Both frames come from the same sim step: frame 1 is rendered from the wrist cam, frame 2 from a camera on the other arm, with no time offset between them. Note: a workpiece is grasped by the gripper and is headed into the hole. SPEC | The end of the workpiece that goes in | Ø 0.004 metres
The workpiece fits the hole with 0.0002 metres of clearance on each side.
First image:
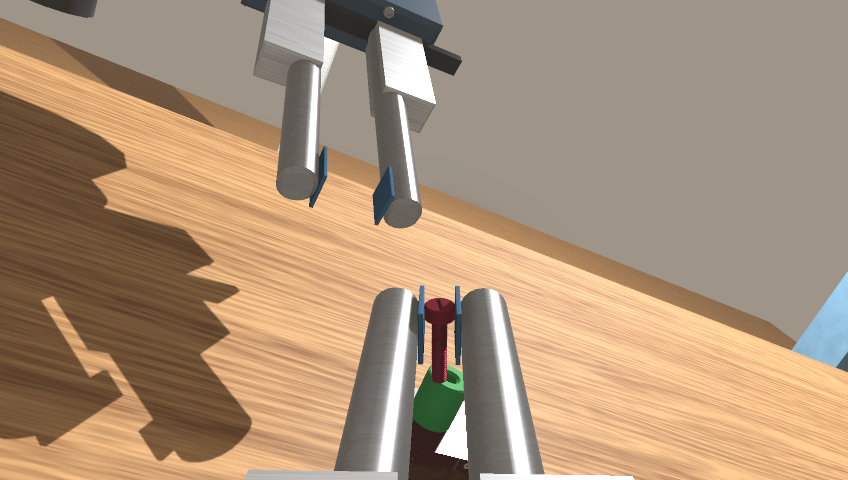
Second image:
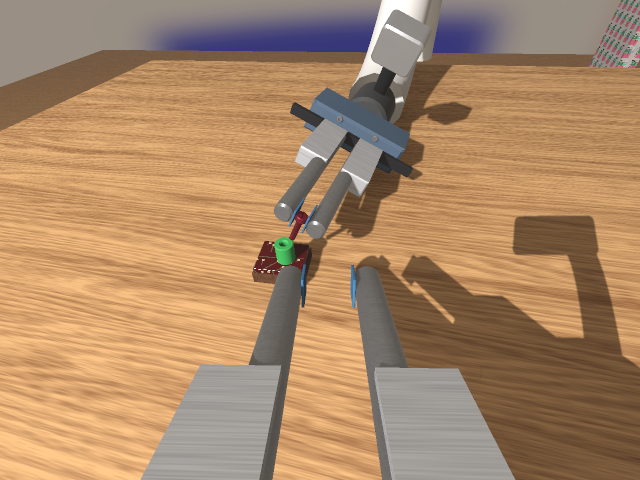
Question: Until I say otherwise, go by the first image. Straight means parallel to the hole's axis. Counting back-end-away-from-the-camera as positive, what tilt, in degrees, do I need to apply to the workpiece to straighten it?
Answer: 10 degrees
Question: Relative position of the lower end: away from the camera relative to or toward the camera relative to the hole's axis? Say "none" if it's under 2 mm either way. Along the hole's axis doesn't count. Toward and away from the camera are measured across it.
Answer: Toward
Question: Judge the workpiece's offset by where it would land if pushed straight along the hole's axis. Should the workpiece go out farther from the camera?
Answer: Yes
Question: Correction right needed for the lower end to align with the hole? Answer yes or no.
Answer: Yes
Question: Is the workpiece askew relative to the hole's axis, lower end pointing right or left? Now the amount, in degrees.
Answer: 22° right
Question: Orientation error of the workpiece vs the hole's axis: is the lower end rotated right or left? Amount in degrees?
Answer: 22° right
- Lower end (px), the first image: [439, 379]
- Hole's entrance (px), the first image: [450, 376]
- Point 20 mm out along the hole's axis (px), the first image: [482, 313]
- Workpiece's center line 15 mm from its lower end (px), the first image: [439, 328]
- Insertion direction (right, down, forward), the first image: [-0.39, 0.87, 0.29]
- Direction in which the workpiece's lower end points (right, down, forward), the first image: [0.00, 0.93, 0.36]
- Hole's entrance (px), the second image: [283, 243]
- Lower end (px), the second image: [291, 238]
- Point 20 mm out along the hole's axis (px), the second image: [279, 218]
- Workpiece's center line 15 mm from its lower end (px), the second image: [299, 222]
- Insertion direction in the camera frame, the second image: [0.04, 0.72, 0.69]
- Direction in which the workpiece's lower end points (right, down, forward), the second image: [-0.35, 0.62, 0.70]
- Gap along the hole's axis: 1 mm
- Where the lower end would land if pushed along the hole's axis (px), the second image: [292, 239]
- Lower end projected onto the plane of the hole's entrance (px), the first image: [437, 381]
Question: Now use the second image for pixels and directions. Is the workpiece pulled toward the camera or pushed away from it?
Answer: pushed
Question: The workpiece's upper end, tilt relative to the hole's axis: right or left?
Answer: Right
